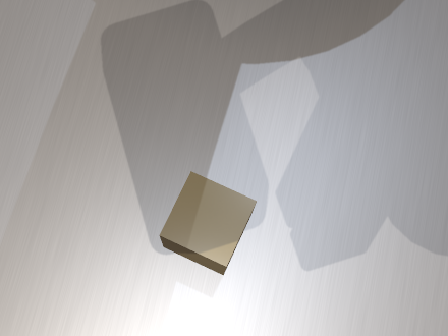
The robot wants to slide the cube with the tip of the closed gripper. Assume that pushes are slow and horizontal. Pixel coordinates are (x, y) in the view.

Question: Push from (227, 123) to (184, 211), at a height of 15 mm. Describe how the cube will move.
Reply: It slides, and turns counterclockwise by about 45° (seen from above).
